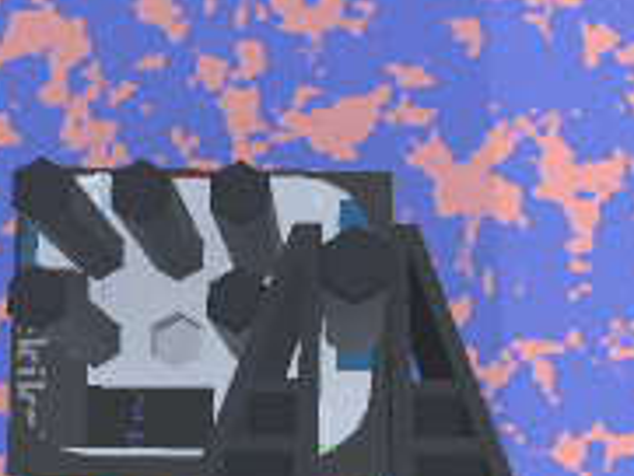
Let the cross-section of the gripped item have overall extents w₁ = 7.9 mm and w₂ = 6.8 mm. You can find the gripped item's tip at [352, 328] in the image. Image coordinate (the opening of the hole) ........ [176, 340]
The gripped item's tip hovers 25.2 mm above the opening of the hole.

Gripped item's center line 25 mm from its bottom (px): [353, 306]
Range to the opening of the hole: 25.8 cm
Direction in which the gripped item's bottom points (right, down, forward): [-0.02, 0.12, 0.99]
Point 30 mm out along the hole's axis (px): [155, 317]
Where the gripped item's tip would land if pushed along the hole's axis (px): [350, 346]
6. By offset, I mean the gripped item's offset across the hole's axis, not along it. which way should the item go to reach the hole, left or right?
left
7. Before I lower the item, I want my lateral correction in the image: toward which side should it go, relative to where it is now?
The left.
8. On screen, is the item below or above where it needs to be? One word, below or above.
below
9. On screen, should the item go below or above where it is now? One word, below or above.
above
